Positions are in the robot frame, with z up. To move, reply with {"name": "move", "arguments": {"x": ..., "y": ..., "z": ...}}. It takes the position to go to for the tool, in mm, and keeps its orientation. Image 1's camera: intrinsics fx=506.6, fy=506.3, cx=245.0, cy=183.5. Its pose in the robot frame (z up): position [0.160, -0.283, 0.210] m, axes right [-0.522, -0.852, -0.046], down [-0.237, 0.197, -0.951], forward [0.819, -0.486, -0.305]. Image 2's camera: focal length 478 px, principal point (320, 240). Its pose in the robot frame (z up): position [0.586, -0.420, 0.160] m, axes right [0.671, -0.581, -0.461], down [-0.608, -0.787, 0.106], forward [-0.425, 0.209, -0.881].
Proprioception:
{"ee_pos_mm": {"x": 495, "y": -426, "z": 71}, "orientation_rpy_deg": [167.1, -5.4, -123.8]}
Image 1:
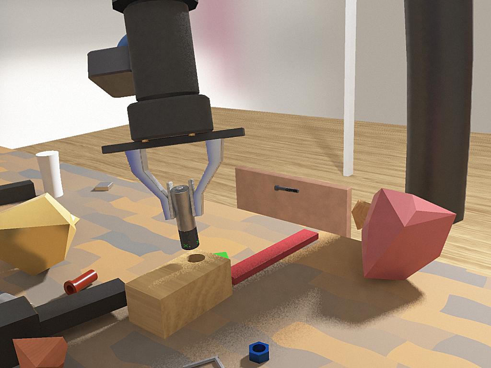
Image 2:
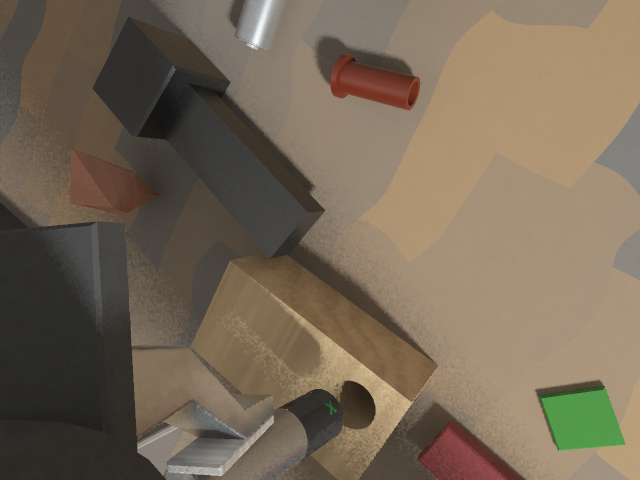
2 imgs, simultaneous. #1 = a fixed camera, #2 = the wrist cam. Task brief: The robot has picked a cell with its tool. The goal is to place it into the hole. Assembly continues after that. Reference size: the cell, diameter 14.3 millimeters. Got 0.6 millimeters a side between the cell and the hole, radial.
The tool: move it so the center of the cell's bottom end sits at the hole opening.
{"name": "move", "arguments": {"x": 496, "y": -430, "z": 58}}

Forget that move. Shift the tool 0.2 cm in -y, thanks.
{"name": "move", "arguments": {"x": 495, "y": -428, "z": 71}}
